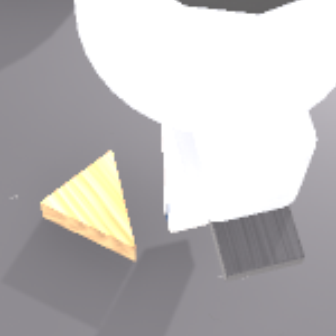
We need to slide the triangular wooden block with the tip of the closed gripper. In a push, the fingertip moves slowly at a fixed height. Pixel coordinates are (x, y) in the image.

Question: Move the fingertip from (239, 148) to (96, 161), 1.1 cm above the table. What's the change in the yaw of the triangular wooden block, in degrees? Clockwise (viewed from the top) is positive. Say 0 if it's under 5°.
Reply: -38
